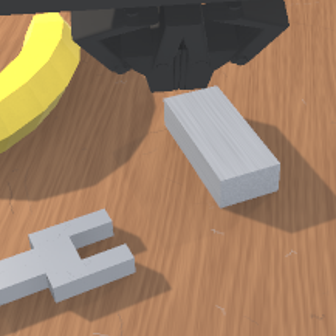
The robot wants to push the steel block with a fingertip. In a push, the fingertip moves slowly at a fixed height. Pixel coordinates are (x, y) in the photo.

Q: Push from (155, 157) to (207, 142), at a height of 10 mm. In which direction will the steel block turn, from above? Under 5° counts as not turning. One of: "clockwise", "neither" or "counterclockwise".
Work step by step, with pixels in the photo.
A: In the photo, it goes mostly right.
The center of mass is at (218, 142).
The push's line passes through the center of mass.
Pushing right, through the center of mass, slides it with almost no turn.
Answer: neither
